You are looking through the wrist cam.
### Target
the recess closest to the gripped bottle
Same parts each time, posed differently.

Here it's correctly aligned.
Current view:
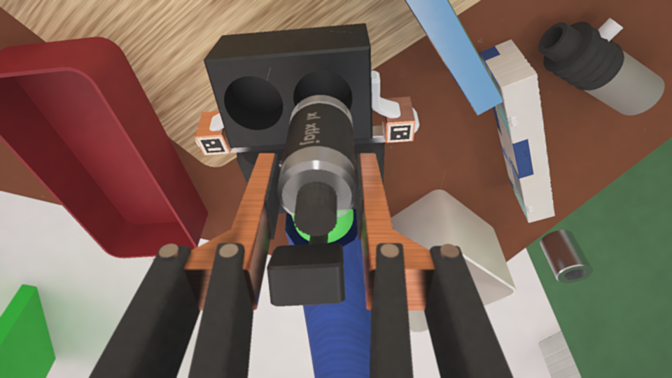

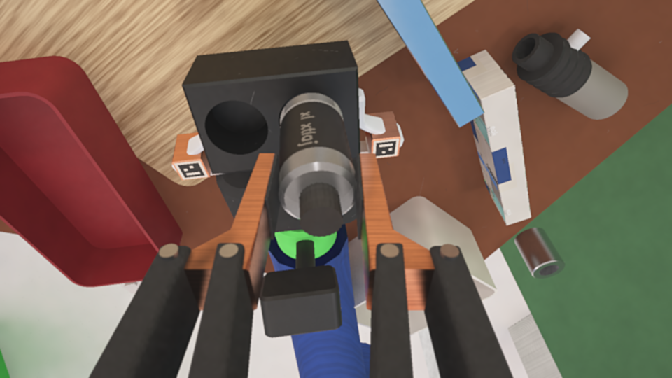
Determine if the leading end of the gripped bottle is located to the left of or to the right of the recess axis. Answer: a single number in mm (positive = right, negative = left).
1.0
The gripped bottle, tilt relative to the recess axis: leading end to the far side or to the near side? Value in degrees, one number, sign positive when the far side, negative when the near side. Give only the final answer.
-2
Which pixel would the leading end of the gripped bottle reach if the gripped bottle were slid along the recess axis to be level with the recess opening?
(310, 108)
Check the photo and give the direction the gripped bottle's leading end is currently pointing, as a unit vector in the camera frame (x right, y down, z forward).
[-0.10, -0.65, 0.75]

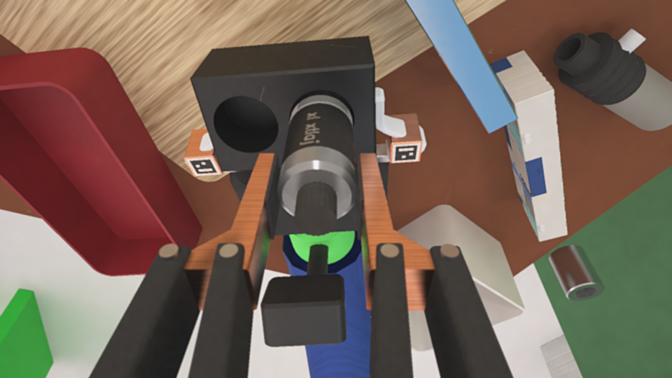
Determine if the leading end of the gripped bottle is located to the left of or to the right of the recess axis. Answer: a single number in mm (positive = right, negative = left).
-0.2
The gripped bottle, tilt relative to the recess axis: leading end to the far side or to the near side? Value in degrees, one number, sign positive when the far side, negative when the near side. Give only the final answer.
0
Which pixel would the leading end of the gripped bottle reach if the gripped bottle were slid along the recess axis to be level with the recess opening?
(321, 120)
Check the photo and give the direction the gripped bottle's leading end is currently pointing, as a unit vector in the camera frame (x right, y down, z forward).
[0.00, -0.63, 0.78]

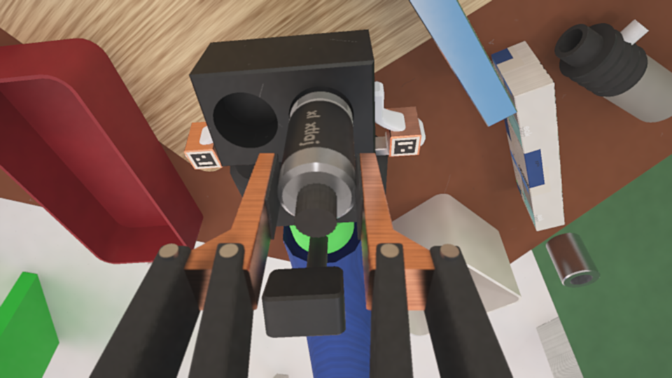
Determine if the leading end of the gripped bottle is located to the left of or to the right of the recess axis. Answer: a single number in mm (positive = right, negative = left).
0.0
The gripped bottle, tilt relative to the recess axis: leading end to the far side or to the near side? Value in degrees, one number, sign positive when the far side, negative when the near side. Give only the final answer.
0
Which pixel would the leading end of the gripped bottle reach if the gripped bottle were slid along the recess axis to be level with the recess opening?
(321, 114)
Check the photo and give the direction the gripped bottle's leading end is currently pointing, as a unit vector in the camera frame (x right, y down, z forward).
[0.00, -0.66, 0.75]
